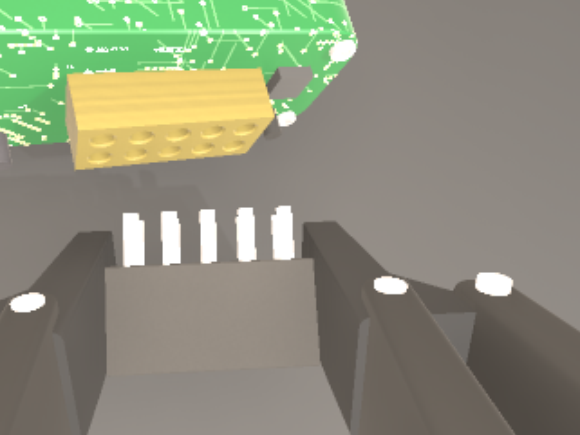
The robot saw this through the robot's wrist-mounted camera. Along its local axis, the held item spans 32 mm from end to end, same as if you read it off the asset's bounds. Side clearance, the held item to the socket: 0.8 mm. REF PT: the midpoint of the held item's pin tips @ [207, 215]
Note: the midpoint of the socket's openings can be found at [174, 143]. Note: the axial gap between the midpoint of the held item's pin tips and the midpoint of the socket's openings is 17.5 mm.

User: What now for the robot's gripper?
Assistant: Tilt the held item's rear end 11° right and 4° closer to the camera, pivoting on its leading end. Twist it 18° clockwise, as seen from its rear end. Move the held item 3.3 mm left and 0.9 mm closer to the camera. Then push it straight in.

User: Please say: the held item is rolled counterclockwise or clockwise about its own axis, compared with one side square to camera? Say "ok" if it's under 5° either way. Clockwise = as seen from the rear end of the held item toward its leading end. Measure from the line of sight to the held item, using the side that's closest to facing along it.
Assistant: ok
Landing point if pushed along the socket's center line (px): [189, 141]
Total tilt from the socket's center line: 12°
